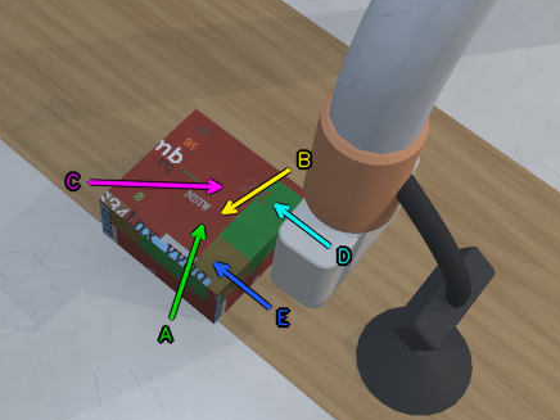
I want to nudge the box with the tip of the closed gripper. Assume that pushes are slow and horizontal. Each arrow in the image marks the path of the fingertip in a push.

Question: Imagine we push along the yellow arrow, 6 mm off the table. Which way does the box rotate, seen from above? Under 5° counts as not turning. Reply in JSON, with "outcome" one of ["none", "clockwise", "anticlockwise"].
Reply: {"outcome": "none"}
